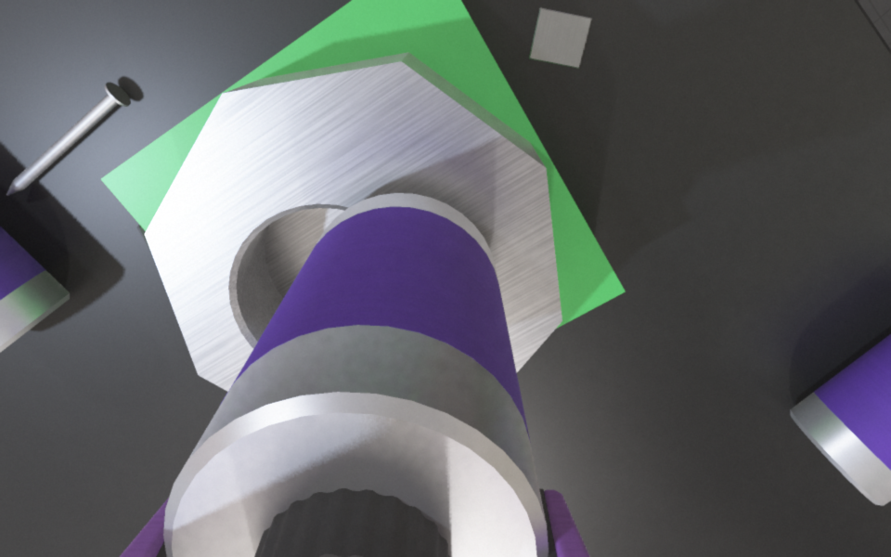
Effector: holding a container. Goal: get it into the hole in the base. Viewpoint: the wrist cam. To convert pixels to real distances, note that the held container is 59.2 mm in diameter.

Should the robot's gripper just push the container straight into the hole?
Not yet. Shift the container 22 mm left and 18 mm away from the camera. Then guide it straight in.
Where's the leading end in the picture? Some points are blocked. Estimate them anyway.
(403, 282)
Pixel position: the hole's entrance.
(329, 300)
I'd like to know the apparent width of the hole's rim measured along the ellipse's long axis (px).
190 px
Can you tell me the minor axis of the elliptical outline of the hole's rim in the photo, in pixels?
167 px
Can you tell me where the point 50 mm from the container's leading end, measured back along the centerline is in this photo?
(390, 360)
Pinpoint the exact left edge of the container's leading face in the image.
(319, 258)
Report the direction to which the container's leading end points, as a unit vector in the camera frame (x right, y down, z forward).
[0.00, -0.38, 0.93]
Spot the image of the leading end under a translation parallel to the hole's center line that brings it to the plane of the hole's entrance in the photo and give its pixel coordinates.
(405, 270)
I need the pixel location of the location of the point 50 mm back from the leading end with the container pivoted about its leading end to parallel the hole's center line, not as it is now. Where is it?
(391, 364)
